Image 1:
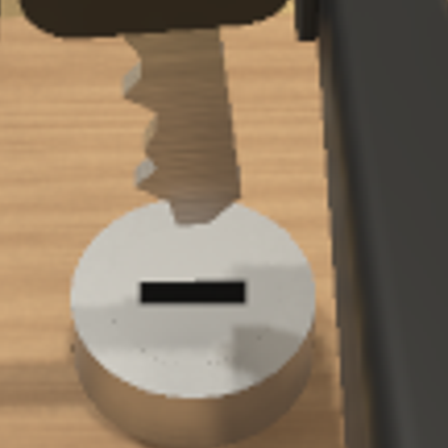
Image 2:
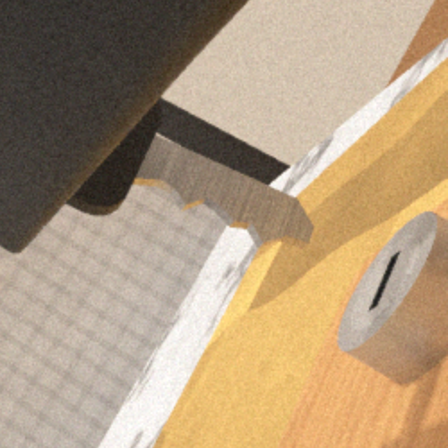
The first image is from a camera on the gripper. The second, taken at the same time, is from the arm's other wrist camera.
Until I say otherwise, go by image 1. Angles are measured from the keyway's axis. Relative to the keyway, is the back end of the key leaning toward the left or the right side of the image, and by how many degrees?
Toward the left side, 5.5 degrees
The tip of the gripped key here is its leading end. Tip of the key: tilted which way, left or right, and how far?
5.5° to the right
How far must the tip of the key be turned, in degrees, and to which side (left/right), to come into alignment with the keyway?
5.5 degrees, left
